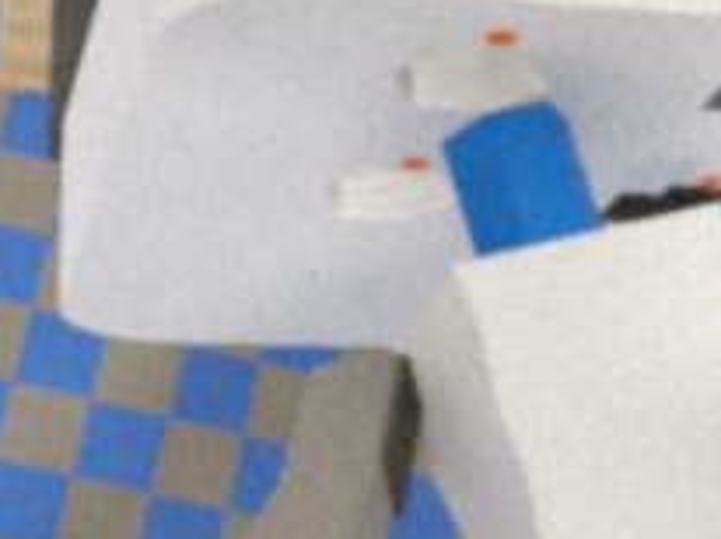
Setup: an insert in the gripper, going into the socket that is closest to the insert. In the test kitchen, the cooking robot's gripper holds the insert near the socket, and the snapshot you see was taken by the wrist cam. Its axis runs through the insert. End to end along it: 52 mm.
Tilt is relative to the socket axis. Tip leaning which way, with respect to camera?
Toward the camera.
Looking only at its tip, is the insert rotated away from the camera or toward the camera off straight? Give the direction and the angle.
Toward the camera, 4°
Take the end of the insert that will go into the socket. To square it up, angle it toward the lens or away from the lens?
Away from the lens
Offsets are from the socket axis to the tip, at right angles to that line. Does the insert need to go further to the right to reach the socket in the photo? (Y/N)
N
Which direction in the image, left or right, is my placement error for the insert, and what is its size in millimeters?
Right, 2 mm
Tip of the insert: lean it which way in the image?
Right
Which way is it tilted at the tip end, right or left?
left
